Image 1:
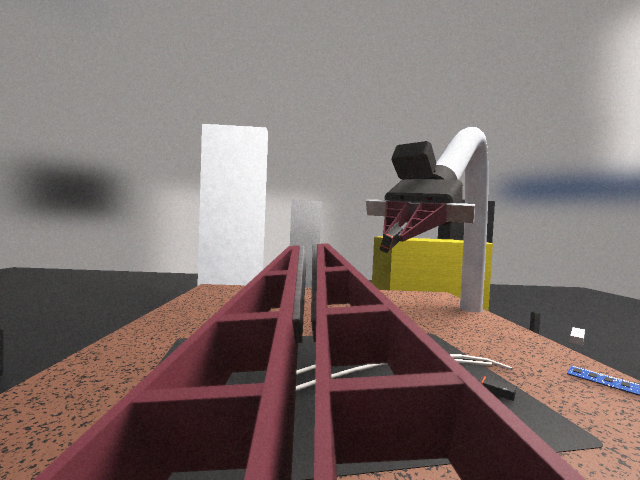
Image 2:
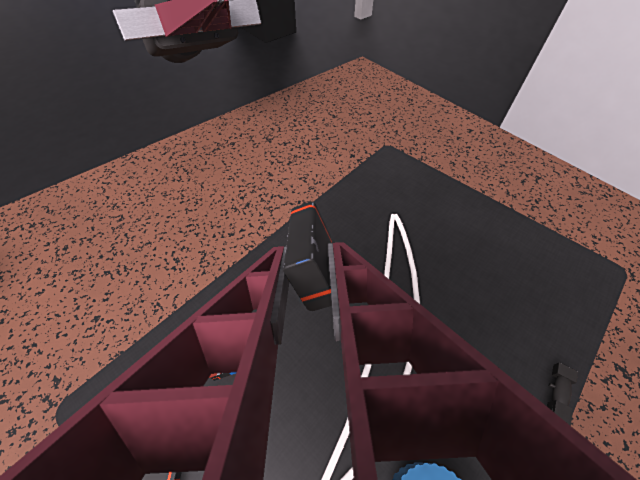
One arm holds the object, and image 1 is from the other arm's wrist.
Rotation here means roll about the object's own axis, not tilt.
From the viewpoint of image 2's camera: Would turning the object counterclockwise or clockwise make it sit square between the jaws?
clockwise

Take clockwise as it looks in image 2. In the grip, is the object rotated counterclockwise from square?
yes

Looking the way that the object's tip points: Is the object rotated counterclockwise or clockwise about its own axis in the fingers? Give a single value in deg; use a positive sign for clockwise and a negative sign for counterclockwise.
-18

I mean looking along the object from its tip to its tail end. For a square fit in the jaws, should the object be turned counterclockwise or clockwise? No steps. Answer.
counterclockwise
